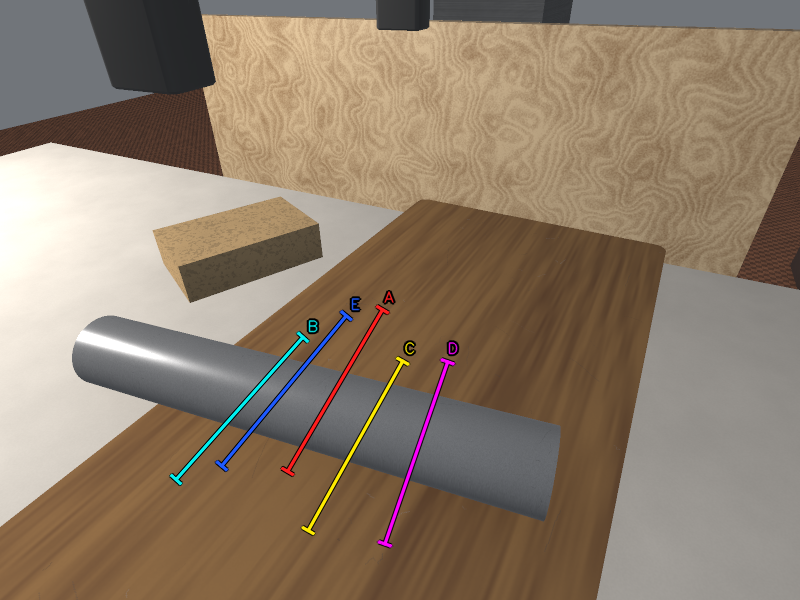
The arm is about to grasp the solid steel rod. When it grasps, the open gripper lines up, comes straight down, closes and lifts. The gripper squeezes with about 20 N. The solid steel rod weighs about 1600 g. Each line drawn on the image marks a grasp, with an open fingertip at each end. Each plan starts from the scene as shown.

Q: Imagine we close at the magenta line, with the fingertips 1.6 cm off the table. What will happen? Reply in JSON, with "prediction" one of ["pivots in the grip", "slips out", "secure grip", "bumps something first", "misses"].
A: {"prediction": "pivots in the grip"}

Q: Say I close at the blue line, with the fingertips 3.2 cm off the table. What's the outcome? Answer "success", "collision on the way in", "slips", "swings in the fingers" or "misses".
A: slips
